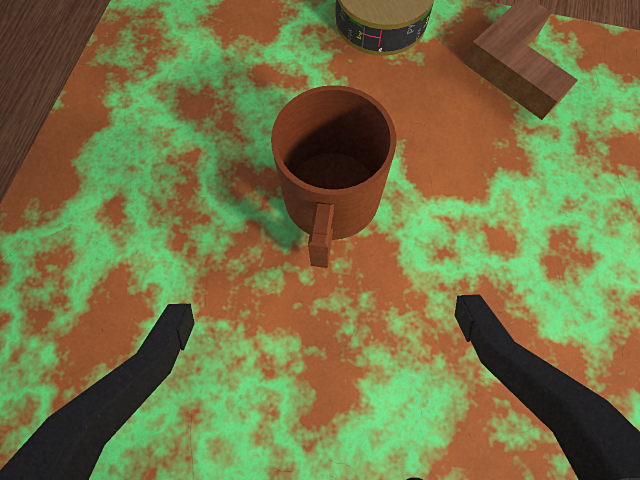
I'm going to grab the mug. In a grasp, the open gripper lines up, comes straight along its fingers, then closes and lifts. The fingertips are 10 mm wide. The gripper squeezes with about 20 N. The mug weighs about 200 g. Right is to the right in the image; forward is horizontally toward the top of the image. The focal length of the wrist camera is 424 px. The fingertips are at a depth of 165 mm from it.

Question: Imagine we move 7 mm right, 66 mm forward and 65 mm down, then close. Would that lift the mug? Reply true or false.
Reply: false
